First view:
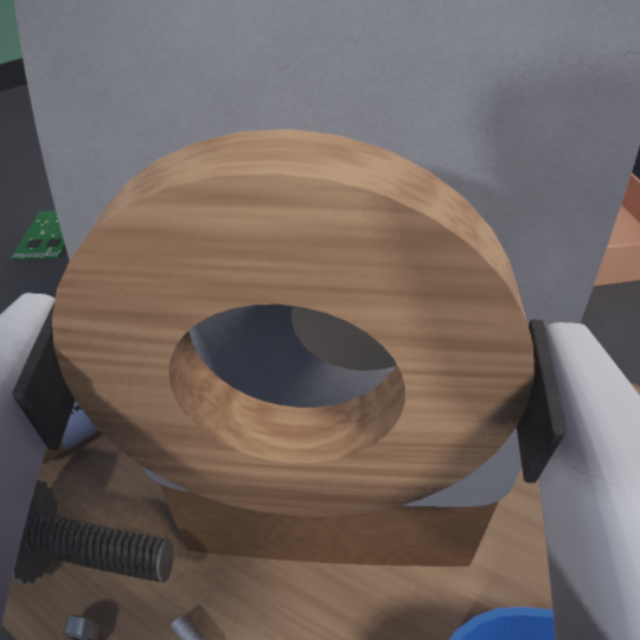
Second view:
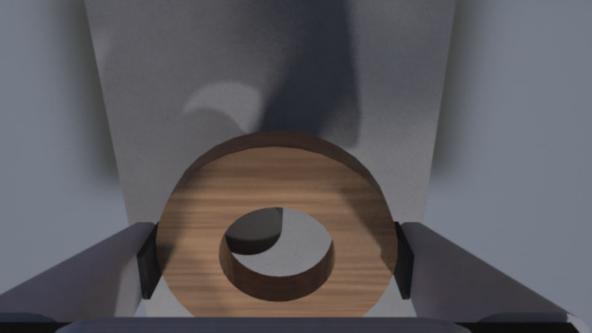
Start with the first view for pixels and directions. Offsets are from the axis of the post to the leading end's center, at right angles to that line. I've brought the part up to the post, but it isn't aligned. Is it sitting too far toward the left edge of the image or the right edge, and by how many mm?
The left edge, 9 mm
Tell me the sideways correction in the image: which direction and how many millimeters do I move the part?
Right, 9 mm
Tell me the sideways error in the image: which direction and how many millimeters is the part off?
Left, 9 mm
